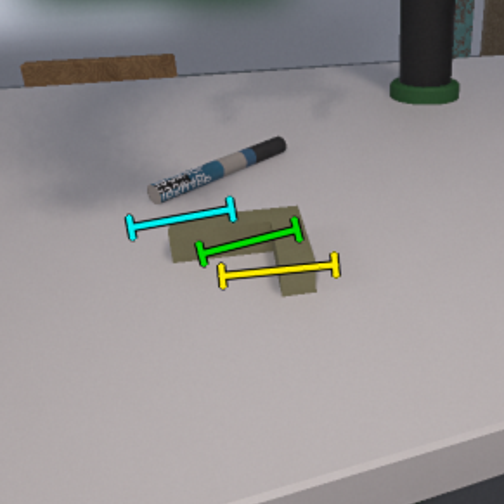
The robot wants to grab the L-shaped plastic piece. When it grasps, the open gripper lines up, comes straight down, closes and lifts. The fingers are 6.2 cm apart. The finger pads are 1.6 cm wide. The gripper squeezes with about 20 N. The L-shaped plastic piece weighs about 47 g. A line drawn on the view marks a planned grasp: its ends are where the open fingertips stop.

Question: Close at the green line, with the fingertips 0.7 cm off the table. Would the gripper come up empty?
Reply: Yes
